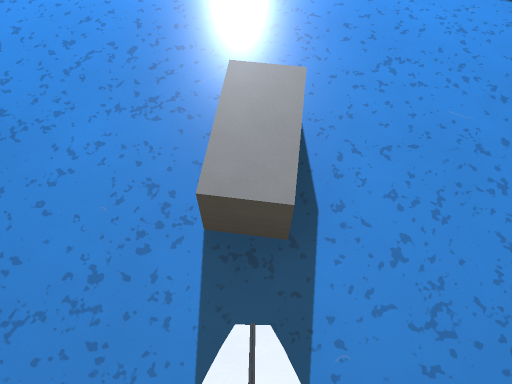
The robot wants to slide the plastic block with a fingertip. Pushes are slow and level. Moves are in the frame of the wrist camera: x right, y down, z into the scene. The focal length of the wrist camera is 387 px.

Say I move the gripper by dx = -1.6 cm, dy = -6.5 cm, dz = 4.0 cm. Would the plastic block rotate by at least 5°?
Yes.

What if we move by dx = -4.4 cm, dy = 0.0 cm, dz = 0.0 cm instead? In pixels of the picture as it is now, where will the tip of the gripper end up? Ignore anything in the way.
(118, 338)

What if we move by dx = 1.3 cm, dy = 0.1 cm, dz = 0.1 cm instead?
(292, 341)

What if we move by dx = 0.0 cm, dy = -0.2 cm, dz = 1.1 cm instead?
(252, 321)
